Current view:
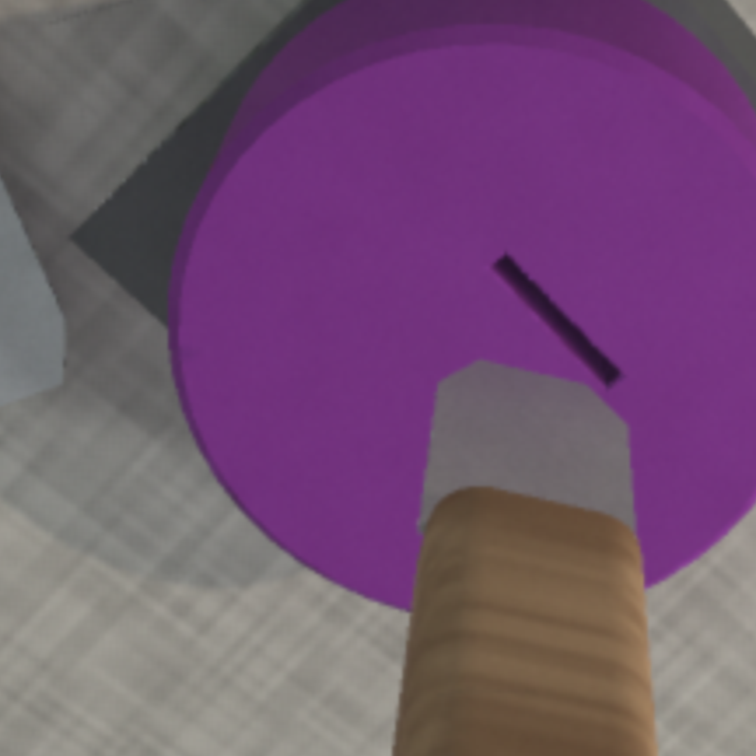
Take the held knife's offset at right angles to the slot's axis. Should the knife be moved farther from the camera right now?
Yes
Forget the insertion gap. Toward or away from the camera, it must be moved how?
Away from the camera
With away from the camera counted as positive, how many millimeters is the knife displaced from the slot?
-5.9 mm
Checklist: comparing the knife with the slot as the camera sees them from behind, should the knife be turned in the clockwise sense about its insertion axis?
Yes
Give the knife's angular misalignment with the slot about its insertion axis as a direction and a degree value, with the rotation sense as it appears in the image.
anticlockwise 34.0 deg
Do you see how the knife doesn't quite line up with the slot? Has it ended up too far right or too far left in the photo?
It's ended up too far left.
